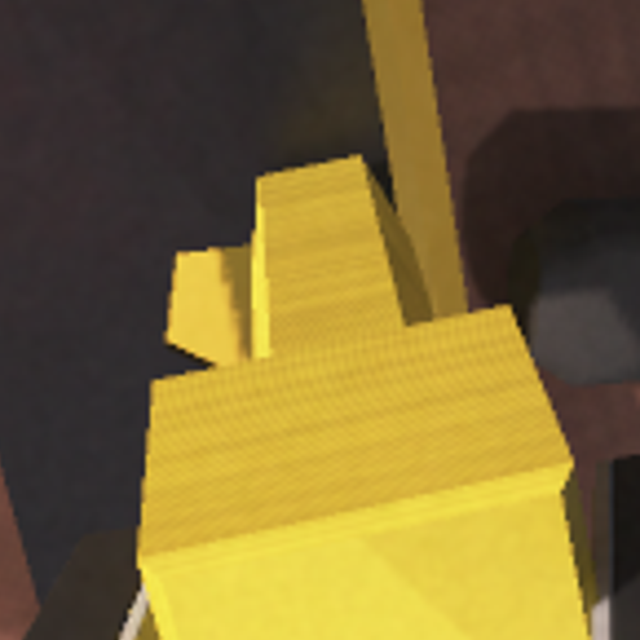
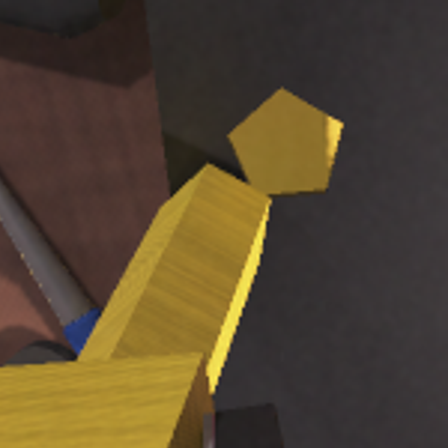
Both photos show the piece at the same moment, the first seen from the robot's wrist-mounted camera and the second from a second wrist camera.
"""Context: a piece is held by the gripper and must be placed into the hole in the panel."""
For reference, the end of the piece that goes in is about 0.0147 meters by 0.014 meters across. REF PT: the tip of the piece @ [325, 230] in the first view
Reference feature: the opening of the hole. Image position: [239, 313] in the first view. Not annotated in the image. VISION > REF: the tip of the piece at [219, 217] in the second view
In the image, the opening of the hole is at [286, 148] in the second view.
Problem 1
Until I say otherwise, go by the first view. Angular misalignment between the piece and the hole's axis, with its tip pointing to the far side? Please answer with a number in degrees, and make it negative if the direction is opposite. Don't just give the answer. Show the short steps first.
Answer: Tip at [325, 230]
50 mm back along its center line: [358, 432]
If it were straight, that would be at [273, 466]
The difference has a component of 52.1 px to the near side
At about 13.34 px/mm, that's 52.1 / 13.34 = 3.9 mm
Its tail end leans asin(3.9 / 50) = 4° that way, so its tip points to the far side
So: +4
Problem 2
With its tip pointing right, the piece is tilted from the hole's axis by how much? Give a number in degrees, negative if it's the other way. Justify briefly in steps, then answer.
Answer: Tip at [325, 230]
50 mm back along its center line: [358, 432]
If it were straight, that would be at [273, 466]
The difference has a component of 73.5 px right
At about 14.87 px/mm, that's 73.5 / 14.87 = 4.9 mm
Its tail end leans asin(4.9 / 50) = 6° that way, so its tip points left
So: -6
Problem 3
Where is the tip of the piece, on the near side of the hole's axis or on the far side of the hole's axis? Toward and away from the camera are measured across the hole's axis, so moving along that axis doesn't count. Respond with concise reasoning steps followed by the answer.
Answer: The first view: tip at [325, 230], hole at [239, 313]
The second view: tip at [219, 217], hole at [286, 148]
Let g be the gap along the axis, d the offset away from the first view's camera, and s the offset to the right in the first view
s ≈ 5.5 mm
In the first view it looks -9.5 mm out along the axis: 0.37 g + 0.93 d - 0.04 s = -9.5
In the second view it looks 8.7 mm out along the axis: 0.28 g - 0.91 d - 0.31 s = 8.7
Solving: g = 2.1 mm, d = -10.8 mm
So: Near side
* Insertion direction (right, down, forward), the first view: [-0.05, -0.45, 0.89]
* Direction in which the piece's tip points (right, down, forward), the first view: [-0.17, -0.40, 0.90]
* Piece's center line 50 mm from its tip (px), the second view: [137, 400]
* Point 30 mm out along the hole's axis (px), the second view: [285, 227]
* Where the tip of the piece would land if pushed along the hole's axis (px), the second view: [219, 211]
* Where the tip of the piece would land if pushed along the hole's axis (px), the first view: [327, 222]
